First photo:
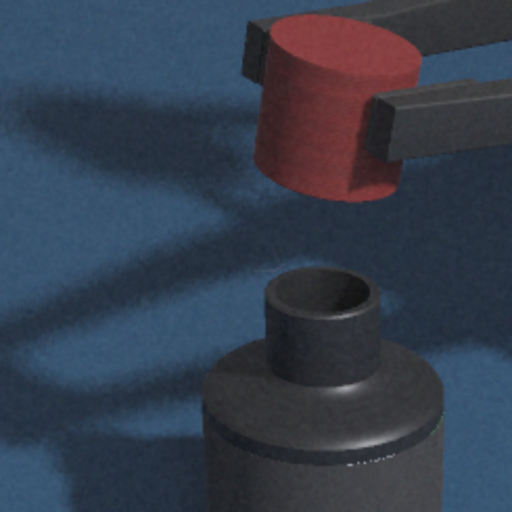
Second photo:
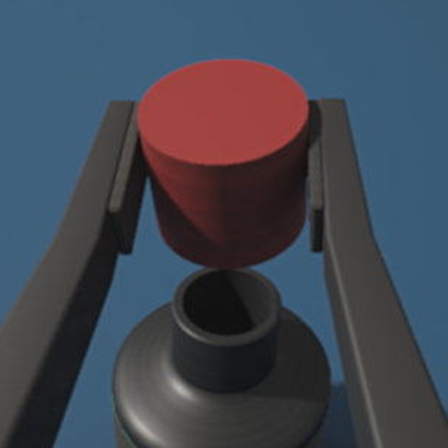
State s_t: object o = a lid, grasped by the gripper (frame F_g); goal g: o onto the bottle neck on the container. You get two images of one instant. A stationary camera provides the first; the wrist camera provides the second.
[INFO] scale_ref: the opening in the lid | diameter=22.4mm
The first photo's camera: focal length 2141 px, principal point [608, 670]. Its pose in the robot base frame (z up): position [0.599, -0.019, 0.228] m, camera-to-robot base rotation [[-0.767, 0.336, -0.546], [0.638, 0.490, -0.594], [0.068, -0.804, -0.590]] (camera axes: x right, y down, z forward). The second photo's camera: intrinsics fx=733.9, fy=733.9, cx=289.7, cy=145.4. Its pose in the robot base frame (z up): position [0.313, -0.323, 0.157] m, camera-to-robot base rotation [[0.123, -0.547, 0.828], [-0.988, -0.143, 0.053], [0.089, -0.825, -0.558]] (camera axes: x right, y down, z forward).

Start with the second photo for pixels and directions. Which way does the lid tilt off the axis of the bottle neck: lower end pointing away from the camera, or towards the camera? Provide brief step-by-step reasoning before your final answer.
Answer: Lower end at [232, 212]
20 mm back along its center line: [224, 119]
If it were straight, that would be at [238, 110]
The difference has a component of 8.3 px towards the camera
At about 3.5 px/mm, that's 8.3 / 3.5 = 2.4 mm
Its top leans asin(2.4 / 20) = 7° that way, so its lower end points away from the camera
Answer: Away

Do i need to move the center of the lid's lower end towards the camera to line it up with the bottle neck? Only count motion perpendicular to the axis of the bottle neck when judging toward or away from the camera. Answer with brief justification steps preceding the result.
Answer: The second photo: lower end at [232, 212], bottle neck at [227, 300]
The first photo: lower end at [326, 170], bottle neck at [322, 290]
Let g be the gap along the axis, d the offset away from the second photo's camera, and s the offset to the right in the second photo
s ≈ 0.0 mm
In the second photo it looks 14.6 mm out along the axis: 0.69 g + 0.72 d = 14.6
In the first photo it looks 20.2 mm out along the axis: 0.9 g - 0.3 d + 0.33 s = 20.2
Solving: g = 22.1 mm, d = -0.9 mm
Answer: No

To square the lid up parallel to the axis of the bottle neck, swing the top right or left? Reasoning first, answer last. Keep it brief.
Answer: Lower end at [232, 212]
20 mm back along its center line: [224, 119]
If it were straight, that would be at [238, 110]
The difference has a component of 13.6 px left
At about 6.65 px/mm, that's 13.6 / 6.65 = 2.0 mm
Its top leans asin(2.0 / 20) = 6° that way, so its lower end points right
Answer: Right
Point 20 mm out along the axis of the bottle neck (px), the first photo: [321, 184]
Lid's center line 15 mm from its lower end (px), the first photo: [339, 86]
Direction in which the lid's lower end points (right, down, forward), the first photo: [-0.22, 0.80, 0.56]
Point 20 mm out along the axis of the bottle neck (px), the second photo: [232, 218]
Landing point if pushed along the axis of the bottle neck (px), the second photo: [227, 305]
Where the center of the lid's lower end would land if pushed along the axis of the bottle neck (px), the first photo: [327, 288]
